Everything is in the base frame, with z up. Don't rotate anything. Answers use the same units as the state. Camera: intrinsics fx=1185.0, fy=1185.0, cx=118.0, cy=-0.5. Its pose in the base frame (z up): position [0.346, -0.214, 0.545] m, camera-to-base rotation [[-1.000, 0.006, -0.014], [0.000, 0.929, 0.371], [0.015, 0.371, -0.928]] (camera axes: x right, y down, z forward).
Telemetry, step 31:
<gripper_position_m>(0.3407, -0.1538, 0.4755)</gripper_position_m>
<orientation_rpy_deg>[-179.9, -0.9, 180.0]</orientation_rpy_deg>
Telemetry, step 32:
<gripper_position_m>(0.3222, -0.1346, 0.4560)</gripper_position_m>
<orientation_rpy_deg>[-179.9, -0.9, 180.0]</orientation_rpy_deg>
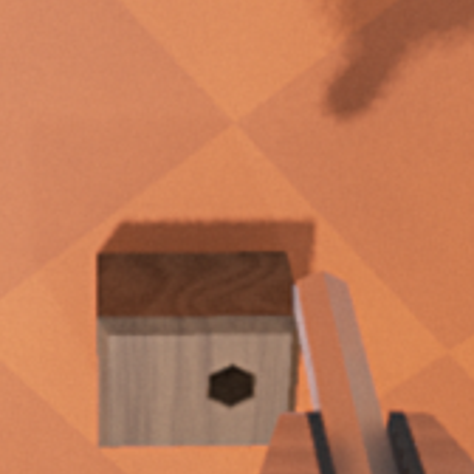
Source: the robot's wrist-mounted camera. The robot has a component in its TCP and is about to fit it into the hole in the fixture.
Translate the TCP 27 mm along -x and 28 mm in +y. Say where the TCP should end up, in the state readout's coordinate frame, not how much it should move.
(0.2952, -0.1066, 0.4560)

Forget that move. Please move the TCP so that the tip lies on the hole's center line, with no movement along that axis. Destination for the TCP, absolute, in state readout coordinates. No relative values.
(0.3303, -0.1119, 0.4560)
